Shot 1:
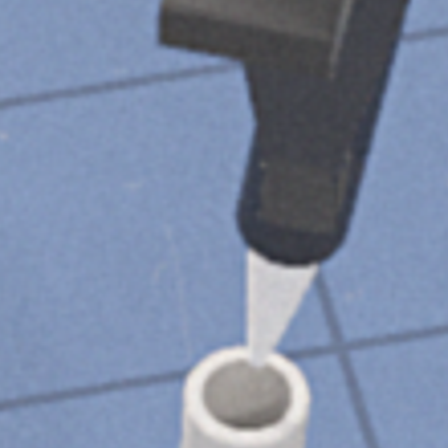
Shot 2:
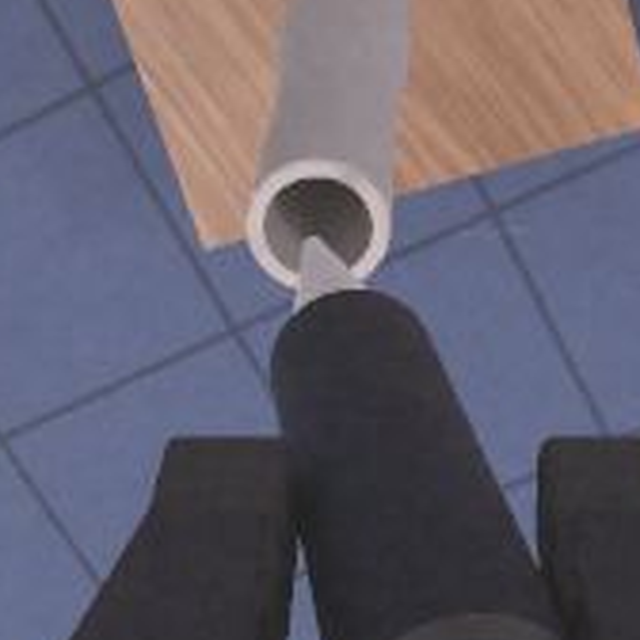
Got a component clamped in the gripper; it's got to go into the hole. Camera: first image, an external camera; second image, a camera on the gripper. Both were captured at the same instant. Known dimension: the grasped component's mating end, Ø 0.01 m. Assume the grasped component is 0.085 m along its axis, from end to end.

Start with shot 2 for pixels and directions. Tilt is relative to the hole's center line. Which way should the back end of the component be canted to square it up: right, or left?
It should be canted left.
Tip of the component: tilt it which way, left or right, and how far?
8° to the right
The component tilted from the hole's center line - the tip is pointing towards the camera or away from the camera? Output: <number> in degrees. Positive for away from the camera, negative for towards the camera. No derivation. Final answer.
7
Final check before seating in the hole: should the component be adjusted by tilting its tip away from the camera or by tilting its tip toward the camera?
It should be adjusted by tilting its tip 7° toward the camera.
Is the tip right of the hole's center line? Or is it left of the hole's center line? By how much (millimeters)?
left, 0.2 mm
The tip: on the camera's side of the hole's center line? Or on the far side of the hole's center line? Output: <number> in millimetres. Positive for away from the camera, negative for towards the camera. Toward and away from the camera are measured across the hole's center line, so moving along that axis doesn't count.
-0.9
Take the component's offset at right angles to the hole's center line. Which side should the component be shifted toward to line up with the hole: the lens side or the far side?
the far side
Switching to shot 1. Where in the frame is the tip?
(257, 360)
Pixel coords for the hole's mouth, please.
(247, 395)
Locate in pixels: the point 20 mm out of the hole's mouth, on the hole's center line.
(255, 288)
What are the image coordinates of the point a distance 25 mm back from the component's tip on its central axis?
(283, 255)
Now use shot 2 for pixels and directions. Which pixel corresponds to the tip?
(313, 246)
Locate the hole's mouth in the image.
(317, 228)
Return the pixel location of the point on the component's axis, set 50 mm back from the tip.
(380, 453)
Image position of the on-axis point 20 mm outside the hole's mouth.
(305, 311)
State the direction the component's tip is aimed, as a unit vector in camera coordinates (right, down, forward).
[-0.15, -0.34, 0.93]
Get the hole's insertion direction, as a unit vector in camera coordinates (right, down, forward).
[0.00, -0.44, 0.90]
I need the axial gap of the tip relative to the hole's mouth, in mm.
6.9 mm
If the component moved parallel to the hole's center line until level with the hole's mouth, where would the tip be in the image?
(317, 219)
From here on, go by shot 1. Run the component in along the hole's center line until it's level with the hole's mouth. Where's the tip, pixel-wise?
(254, 396)
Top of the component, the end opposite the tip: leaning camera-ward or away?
Camera-ward
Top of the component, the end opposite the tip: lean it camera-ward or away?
Away
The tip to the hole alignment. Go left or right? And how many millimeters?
left, 0.9 mm
